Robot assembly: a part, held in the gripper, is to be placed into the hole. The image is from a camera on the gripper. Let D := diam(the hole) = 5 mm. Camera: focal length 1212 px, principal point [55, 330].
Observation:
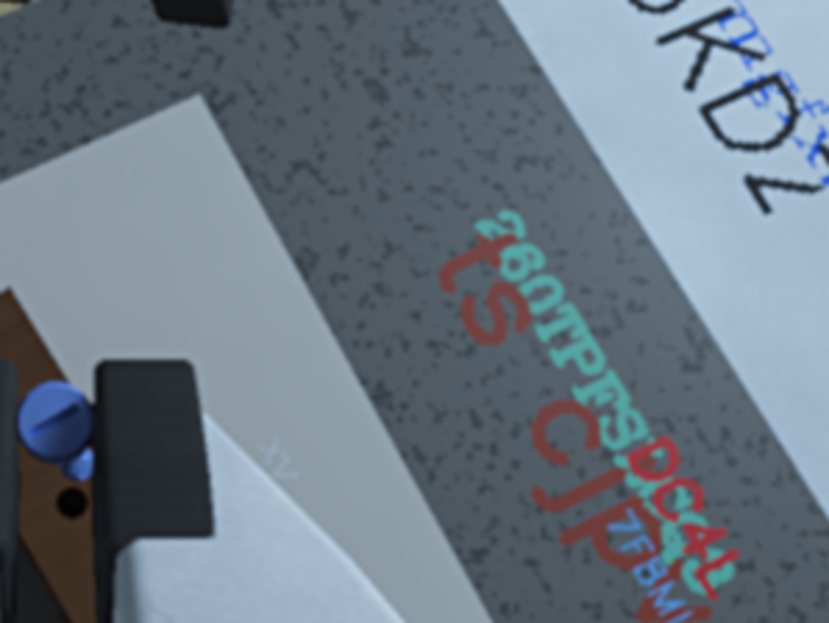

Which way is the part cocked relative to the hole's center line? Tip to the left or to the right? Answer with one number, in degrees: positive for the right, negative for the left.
5
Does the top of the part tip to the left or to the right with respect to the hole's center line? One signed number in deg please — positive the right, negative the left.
-5
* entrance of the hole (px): [72, 502]
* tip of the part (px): [77, 464]
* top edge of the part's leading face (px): [77, 448]
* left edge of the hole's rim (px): [55, 502]
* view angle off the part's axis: 9°
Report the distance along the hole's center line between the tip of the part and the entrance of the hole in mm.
Can't tell exactly when looking along the axis: about 31 to 50 mm. A side view would settle it.
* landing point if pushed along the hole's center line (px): [72, 504]
